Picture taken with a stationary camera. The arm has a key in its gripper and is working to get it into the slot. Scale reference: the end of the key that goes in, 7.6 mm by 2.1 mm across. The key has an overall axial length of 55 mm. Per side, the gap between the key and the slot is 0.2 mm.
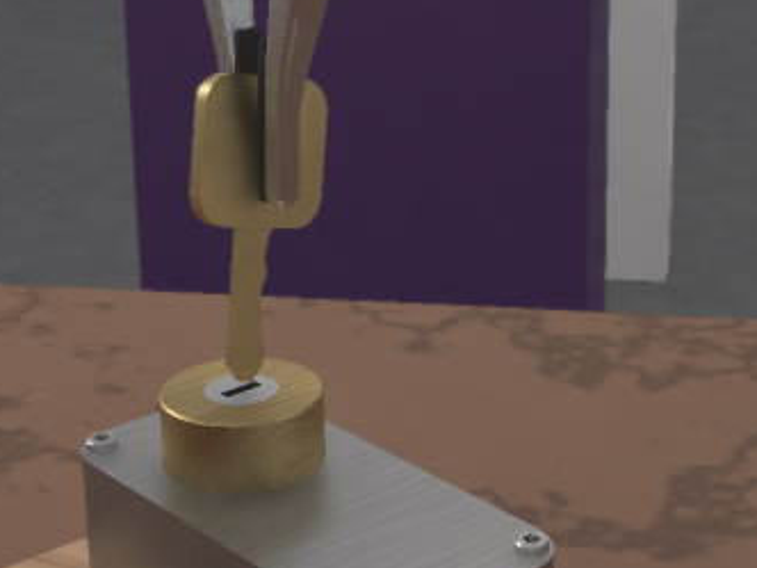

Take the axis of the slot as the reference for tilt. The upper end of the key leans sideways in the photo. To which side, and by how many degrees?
Right, 6°
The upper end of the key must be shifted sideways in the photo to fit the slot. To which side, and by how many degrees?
Left, 6°
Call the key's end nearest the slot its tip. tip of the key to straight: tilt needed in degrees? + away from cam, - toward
+17°
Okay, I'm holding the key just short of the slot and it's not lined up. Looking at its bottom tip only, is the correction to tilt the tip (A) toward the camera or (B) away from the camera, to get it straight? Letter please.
B
